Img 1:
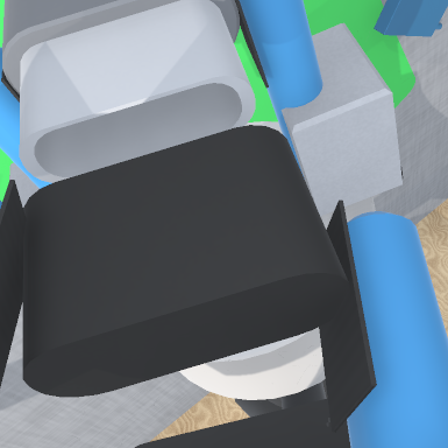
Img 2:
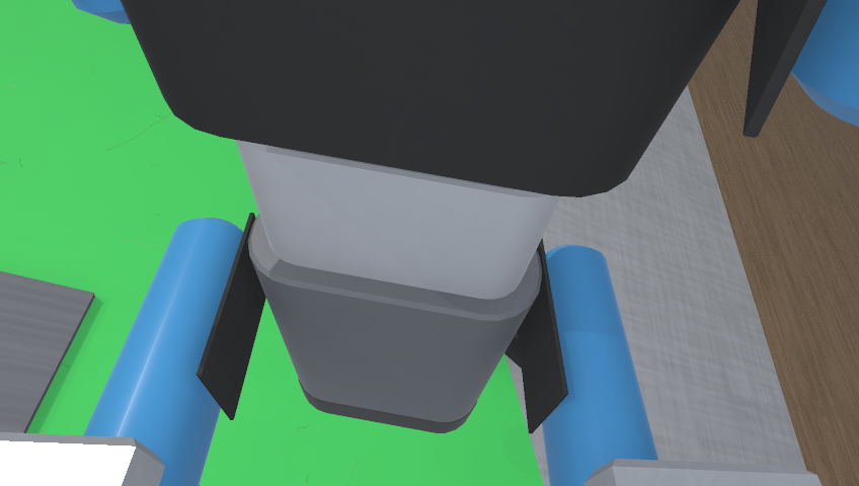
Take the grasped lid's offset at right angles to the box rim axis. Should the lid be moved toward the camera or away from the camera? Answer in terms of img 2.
away from the camera

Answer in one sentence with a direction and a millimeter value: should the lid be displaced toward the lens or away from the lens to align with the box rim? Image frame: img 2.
It should be displaced 4.8 mm away from the lens.

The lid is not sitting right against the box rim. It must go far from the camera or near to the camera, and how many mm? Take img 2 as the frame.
Far from the camera, by 4.8 mm.

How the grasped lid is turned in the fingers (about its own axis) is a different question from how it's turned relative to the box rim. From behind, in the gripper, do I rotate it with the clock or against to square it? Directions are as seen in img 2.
with
